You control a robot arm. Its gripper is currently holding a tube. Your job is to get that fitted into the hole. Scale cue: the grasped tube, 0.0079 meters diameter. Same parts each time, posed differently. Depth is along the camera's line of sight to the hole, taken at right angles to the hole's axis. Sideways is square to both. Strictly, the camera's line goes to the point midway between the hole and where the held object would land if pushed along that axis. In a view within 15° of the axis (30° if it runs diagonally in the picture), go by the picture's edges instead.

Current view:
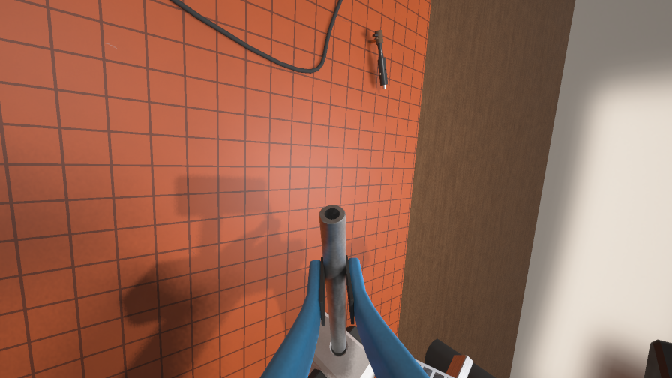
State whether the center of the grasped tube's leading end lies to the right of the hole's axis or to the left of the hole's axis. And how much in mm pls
0 mm

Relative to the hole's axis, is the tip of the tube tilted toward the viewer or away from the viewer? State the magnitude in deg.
0°

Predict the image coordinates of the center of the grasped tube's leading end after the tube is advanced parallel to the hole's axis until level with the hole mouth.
(338, 346)

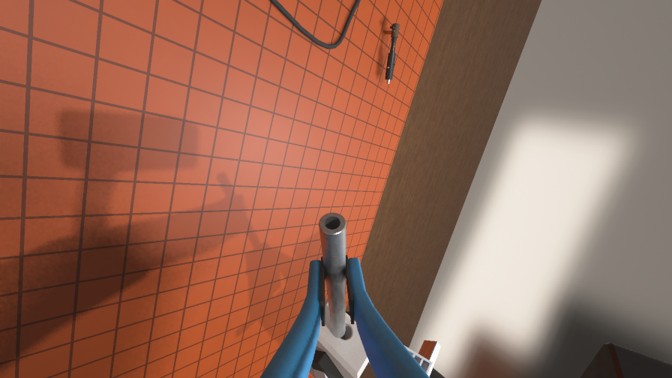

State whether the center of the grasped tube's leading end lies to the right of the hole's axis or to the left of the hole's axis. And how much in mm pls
4 mm left

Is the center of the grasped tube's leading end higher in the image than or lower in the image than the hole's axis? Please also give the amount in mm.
1 mm lower

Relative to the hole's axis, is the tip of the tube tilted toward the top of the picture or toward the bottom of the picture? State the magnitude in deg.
2° up

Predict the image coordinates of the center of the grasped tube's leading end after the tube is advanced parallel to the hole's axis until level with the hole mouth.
(337, 331)

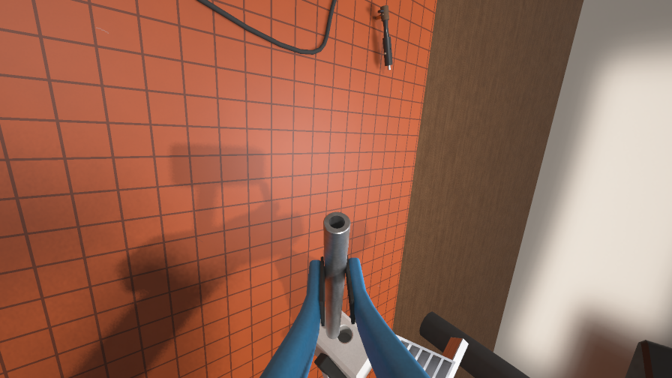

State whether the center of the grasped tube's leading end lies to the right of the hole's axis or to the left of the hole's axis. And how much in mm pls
7 mm left

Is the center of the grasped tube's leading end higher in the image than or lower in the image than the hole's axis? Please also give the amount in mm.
0 mm

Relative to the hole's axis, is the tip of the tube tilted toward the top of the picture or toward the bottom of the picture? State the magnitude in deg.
0°

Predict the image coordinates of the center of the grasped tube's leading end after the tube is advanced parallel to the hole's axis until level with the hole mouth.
(333, 334)

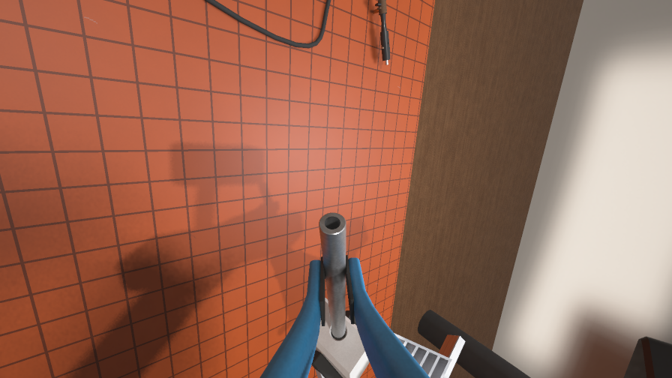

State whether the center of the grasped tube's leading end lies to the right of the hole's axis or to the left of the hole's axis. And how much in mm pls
0 mm

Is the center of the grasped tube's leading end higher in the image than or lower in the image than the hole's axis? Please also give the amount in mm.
0 mm

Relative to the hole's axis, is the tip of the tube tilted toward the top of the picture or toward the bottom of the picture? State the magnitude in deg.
0°

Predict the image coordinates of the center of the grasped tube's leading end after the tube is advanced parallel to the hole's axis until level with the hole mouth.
(338, 331)

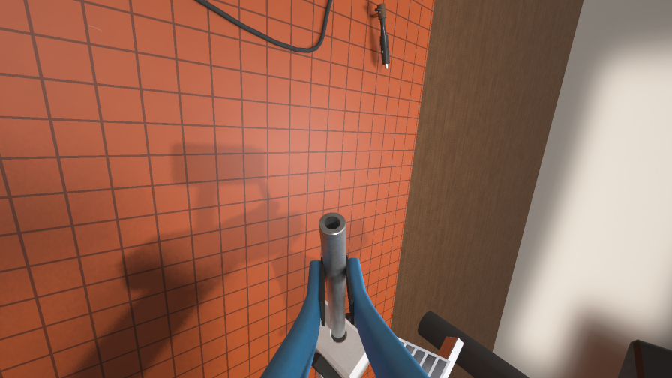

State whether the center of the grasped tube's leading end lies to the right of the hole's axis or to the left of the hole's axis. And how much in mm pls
0 mm

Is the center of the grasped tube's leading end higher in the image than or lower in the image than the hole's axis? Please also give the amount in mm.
0 mm

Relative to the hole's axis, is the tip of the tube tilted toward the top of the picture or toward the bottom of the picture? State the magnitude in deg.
0°

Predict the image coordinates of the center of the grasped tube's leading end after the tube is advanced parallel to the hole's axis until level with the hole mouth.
(338, 333)

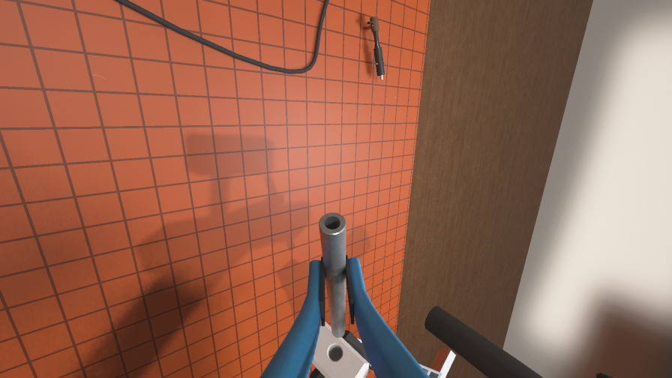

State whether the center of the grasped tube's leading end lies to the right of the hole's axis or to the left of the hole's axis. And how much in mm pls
4 mm right

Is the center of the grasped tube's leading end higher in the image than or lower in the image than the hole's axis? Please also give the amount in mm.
6 mm higher

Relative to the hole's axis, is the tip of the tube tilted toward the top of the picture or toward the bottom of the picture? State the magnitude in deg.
2° down

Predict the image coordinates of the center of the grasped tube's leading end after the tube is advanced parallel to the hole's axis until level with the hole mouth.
(341, 341)

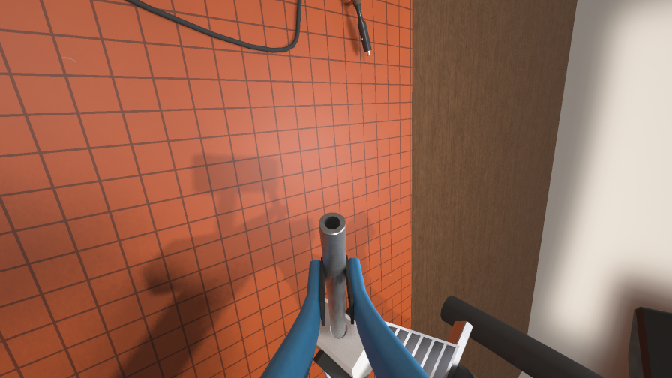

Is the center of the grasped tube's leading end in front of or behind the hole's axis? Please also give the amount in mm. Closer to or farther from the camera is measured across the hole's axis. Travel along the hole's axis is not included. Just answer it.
1 mm in front

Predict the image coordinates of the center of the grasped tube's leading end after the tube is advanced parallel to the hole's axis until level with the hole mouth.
(339, 331)

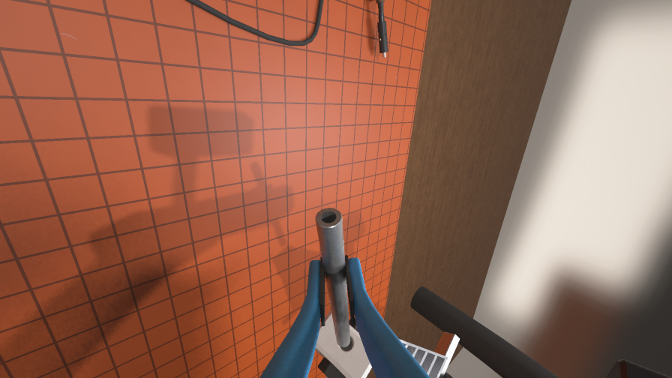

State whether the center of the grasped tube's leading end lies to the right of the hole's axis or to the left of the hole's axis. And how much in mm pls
2 mm left

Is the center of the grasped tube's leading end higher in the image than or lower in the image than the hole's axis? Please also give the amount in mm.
1 mm lower

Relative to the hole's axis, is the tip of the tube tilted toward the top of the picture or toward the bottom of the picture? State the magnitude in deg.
10° down

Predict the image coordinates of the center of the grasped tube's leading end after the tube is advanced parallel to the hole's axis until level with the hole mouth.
(343, 344)
